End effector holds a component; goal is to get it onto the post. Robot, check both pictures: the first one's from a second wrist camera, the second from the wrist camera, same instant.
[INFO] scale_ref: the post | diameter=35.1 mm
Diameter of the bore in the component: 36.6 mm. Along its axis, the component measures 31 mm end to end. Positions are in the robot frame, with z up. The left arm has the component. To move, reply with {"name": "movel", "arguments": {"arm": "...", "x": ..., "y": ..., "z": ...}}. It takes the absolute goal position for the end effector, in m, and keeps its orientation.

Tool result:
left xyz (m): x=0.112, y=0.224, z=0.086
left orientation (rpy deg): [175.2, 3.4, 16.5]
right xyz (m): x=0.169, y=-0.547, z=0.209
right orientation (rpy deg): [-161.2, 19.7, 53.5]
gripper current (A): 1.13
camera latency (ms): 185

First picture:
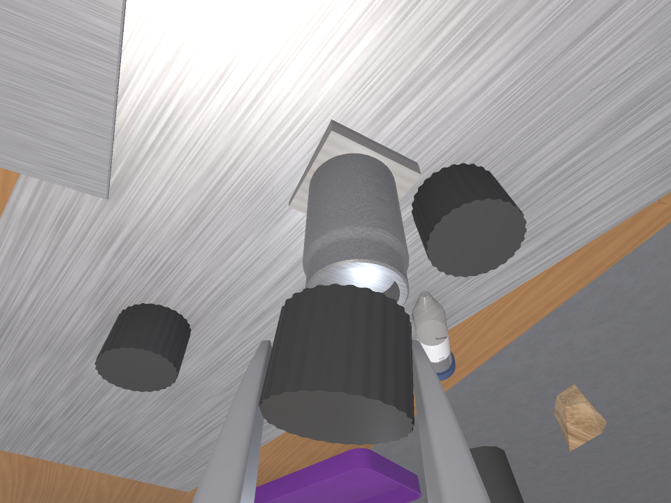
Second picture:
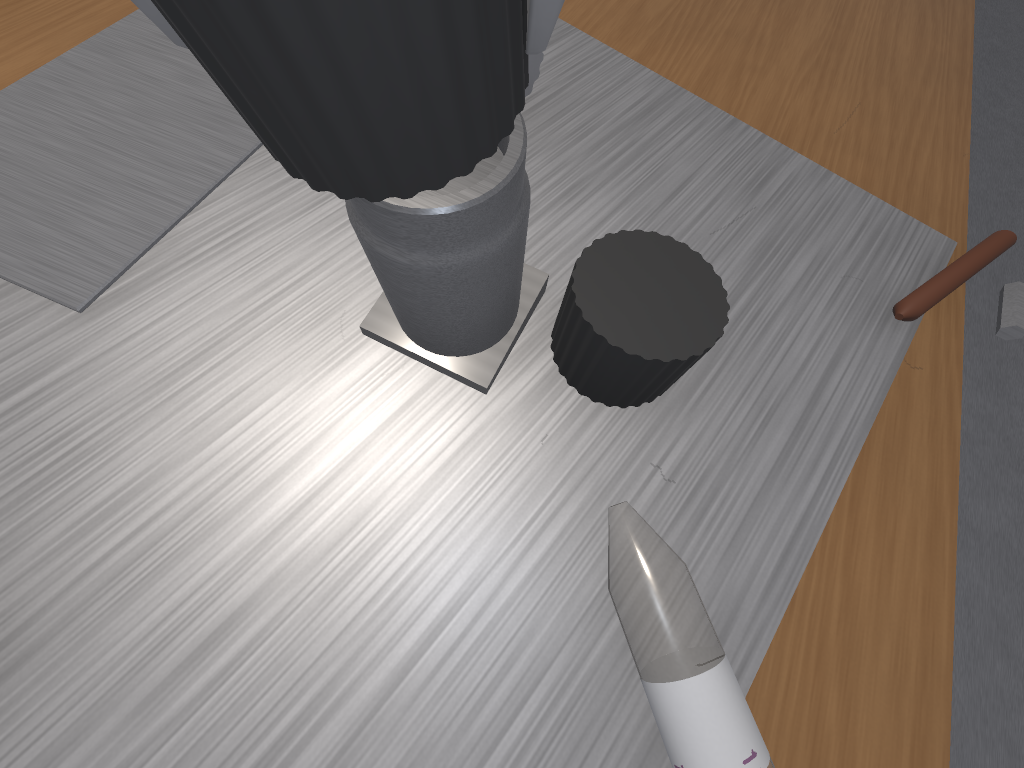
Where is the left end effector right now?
x=0.112, y=0.224, z=0.086
